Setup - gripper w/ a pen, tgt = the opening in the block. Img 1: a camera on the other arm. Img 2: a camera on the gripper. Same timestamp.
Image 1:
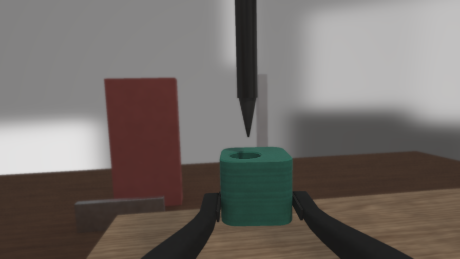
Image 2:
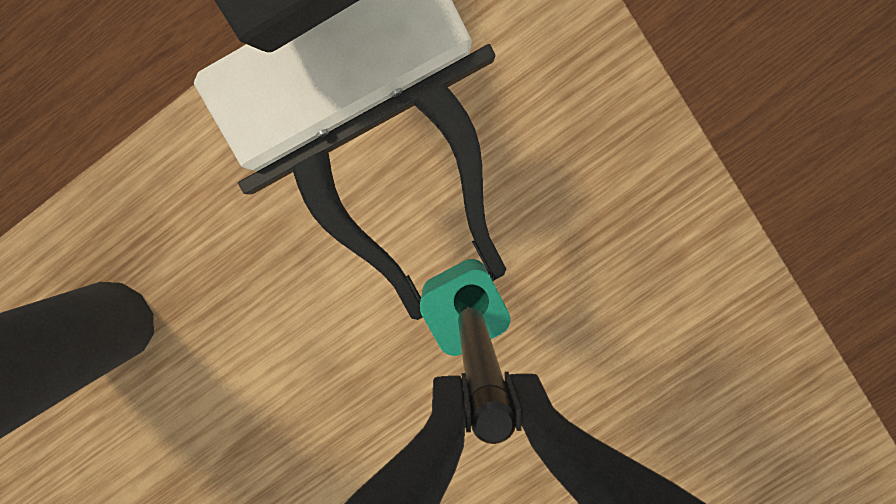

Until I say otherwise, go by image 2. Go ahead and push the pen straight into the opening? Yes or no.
Yes. It's lined up and straight, so push it straight in.
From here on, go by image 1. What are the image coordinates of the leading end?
[248, 137]
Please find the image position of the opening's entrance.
[245, 154]
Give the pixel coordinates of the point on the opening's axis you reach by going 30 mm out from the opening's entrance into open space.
[243, 87]
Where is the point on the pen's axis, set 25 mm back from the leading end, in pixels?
[247, 80]
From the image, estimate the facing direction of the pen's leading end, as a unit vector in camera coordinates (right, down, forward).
[0.03, 0.99, 0.12]
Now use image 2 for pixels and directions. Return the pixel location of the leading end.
[468, 307]
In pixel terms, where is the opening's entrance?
[471, 302]
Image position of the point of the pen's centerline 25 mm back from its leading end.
[472, 327]
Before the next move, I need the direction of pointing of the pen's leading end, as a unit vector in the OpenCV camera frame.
[-0.02, -0.15, 0.99]
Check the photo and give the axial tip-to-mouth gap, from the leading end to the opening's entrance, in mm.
8.2
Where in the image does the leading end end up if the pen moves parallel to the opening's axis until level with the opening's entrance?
[467, 302]
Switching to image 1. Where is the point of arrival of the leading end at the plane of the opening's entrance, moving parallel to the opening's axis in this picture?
[248, 155]
